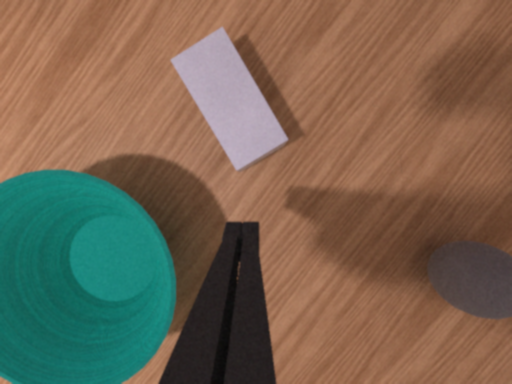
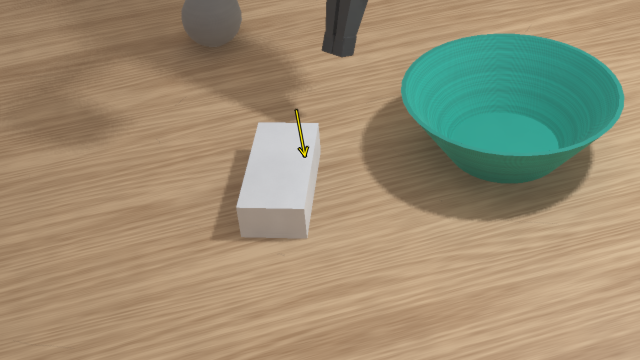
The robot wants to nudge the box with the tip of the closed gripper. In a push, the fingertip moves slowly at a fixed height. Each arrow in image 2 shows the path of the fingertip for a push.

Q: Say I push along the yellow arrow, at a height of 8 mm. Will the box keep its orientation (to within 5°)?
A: No.
